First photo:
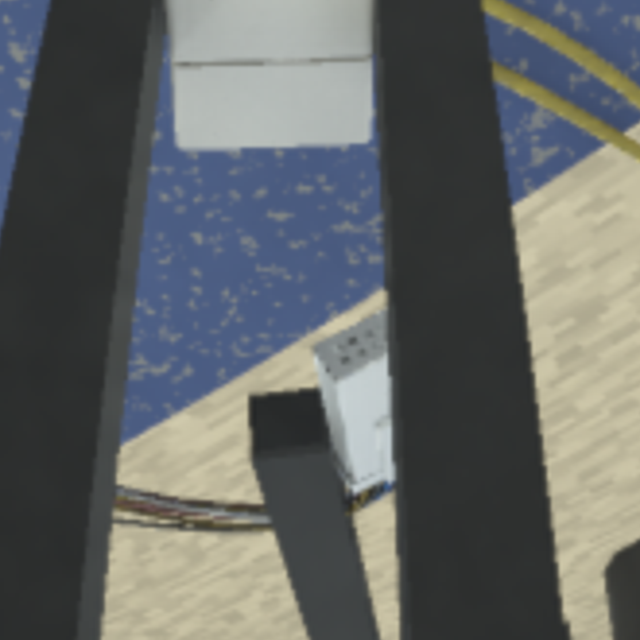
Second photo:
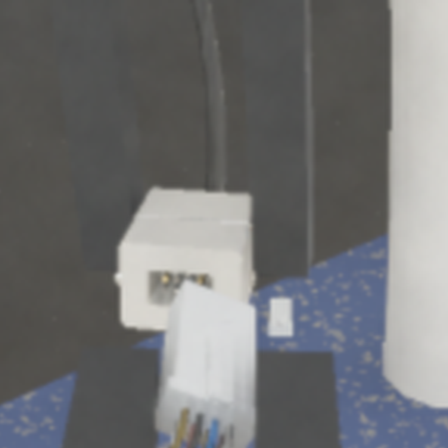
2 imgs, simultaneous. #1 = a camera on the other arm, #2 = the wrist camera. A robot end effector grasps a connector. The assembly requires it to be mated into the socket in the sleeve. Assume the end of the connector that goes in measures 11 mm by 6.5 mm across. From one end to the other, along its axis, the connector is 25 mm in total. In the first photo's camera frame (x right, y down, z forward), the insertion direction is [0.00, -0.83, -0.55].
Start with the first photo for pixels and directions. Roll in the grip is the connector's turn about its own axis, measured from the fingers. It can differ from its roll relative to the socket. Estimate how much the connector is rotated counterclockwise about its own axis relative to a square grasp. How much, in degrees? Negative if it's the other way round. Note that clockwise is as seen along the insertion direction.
-23.9

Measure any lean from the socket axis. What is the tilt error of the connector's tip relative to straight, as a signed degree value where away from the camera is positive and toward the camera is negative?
-4.8°

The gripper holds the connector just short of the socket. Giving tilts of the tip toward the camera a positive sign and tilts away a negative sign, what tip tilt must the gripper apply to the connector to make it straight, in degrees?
-4.8°

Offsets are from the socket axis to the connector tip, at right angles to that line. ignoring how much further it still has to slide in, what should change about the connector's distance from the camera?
make it farther

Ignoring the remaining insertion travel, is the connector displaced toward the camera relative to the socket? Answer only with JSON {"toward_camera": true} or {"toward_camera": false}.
{"toward_camera": true}

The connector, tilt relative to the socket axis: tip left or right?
left

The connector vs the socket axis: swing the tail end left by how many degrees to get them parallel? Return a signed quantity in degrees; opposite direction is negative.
7.1

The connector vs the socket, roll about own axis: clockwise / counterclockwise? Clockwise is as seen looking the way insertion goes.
clockwise
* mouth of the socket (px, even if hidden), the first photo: [271, 98]
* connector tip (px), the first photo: [363, 342]
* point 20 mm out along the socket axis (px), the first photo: [275, 228]
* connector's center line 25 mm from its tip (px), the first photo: [382, 452]
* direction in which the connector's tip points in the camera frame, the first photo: [-0.13, -0.78, -0.61]
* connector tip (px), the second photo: [211, 310]
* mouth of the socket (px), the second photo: [180, 290]
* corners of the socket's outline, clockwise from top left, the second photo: [147, 269], [213, 274], [213, 310], [148, 304]
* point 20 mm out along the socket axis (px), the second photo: [156, 351]
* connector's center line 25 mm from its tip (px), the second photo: [204, 423]
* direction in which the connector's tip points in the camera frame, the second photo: [0.03, -0.62, 0.78]
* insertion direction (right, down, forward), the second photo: [0.16, -0.55, 0.82]
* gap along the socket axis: 27.4 mm
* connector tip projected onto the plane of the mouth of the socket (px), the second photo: [238, 228]
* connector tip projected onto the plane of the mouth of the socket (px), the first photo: [369, 170]

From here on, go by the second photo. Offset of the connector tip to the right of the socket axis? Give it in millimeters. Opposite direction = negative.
5.6

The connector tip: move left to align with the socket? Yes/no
yes
